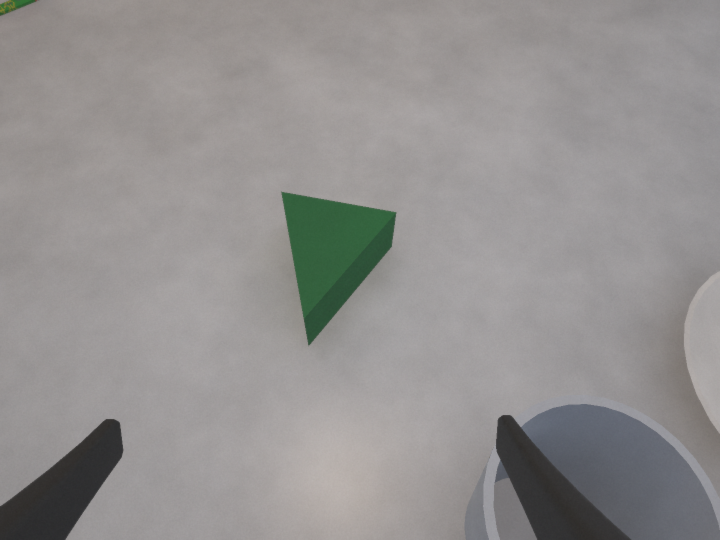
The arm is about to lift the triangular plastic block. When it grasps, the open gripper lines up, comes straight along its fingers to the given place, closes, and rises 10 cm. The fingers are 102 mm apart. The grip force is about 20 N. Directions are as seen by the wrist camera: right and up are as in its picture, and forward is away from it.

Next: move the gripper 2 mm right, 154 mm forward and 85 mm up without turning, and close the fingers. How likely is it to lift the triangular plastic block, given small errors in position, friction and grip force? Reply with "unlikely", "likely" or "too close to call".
unlikely
